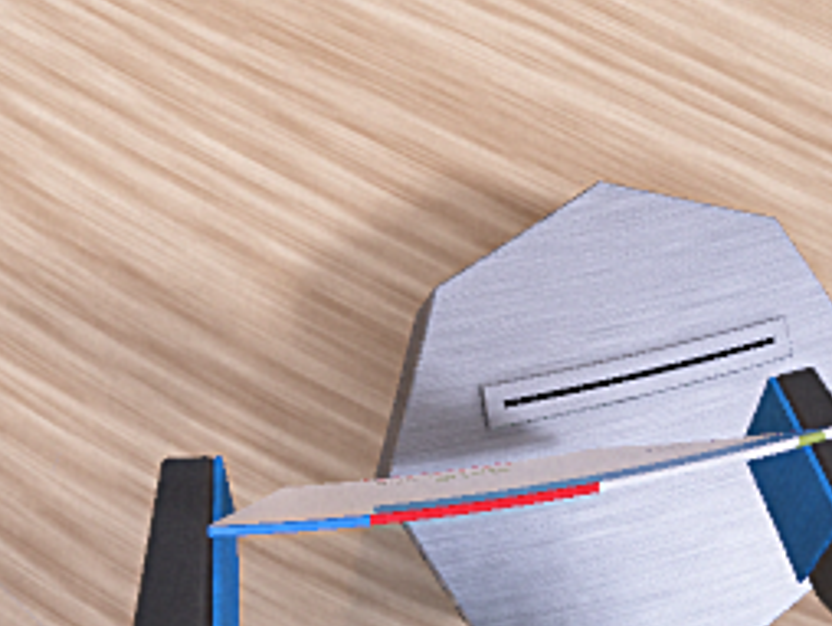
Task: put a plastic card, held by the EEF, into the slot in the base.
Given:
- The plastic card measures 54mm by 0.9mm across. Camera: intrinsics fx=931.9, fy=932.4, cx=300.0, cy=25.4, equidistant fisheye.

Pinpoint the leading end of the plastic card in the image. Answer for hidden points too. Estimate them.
[443, 474]

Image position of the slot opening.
[646, 373]

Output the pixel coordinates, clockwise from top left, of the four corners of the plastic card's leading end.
[291, 486], [589, 449], [590, 454], [292, 491]

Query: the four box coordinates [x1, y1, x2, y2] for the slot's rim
[508, 337, 771, 406]

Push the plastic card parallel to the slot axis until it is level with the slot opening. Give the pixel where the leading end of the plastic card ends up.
[440, 473]

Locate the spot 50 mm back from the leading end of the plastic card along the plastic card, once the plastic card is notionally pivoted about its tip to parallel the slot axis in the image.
[494, 488]

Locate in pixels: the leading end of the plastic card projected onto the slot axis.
[654, 371]

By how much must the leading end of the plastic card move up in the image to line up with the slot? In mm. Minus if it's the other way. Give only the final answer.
15.4

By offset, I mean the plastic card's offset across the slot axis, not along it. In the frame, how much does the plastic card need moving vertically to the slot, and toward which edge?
15.4 mm, toward the top edge

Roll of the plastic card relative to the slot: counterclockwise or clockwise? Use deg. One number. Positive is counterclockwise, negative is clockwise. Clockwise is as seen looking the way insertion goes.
-3

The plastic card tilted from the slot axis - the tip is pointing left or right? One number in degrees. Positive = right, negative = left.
1

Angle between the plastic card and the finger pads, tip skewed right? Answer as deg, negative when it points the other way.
1

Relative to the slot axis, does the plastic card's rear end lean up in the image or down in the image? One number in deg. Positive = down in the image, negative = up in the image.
-1

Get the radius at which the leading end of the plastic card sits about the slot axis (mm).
41.5 mm
